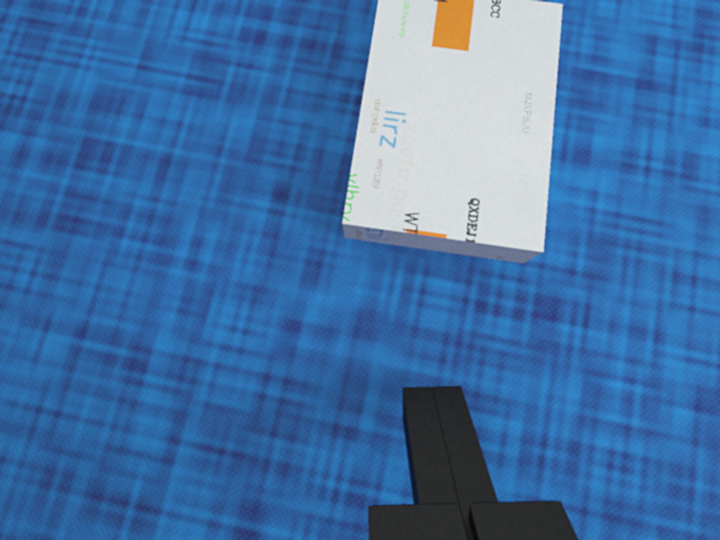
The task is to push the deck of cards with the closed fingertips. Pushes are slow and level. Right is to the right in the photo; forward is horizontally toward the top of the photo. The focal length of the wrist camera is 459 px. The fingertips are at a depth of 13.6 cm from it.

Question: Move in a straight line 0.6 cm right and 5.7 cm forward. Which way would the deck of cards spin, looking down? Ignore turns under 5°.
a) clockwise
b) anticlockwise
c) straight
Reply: c

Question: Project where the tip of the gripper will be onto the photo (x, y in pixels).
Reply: [443, 213]

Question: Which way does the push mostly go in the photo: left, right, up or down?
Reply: up

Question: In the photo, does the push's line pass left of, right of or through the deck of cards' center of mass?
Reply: Through it
